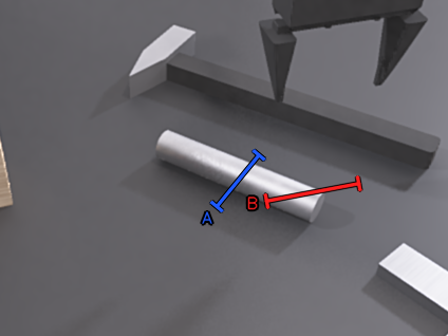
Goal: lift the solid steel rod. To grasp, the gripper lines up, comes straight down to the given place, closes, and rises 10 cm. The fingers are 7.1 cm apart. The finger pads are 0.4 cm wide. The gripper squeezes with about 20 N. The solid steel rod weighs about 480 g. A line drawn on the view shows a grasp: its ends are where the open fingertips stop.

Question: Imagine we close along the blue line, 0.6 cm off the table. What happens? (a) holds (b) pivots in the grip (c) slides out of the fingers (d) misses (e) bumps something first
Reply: a
